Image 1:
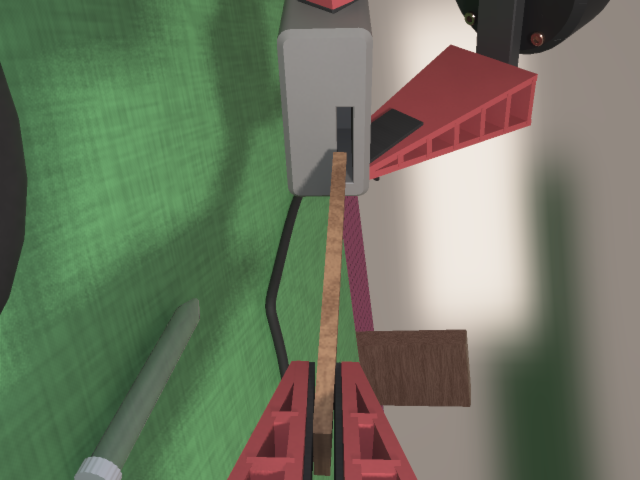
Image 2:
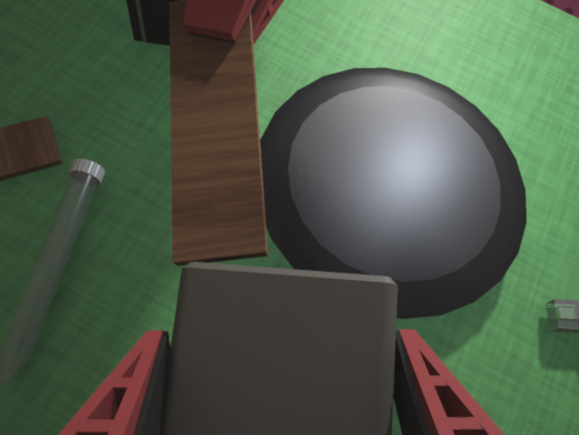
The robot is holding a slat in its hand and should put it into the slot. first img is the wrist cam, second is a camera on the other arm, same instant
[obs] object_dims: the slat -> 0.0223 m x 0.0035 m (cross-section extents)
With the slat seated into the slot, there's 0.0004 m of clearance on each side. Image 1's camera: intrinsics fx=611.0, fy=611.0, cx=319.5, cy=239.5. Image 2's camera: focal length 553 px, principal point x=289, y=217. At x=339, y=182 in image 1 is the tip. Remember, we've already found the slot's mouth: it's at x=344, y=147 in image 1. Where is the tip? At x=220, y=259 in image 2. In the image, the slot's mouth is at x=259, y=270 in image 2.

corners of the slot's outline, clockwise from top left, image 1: x=336, y=107, x=353, y=107, x=352, y=182, x=337, y=183
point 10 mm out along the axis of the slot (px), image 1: x=345, y=167
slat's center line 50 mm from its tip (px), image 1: x=329, y=342
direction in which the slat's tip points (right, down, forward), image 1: [0.06, -0.77, 0.64]
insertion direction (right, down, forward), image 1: [0.02, -0.64, 0.77]
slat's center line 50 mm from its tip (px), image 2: x=213, y=77
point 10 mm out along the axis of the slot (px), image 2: x=263, y=228
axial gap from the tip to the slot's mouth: 0.2 cm
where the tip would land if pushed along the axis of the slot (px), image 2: x=219, y=268
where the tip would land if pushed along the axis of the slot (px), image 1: x=339, y=177
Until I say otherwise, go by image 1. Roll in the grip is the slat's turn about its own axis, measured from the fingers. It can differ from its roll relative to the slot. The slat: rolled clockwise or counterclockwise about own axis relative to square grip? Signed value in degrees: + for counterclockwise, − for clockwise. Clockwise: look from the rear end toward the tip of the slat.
0.2
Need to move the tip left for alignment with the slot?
no
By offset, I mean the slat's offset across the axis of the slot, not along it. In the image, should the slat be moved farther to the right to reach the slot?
Yes
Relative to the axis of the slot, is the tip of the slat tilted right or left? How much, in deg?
right, 2.9°
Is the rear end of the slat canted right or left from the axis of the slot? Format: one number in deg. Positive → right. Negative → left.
-2.9
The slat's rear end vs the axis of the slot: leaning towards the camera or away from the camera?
away
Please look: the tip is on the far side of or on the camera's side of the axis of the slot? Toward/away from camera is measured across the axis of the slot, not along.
far side
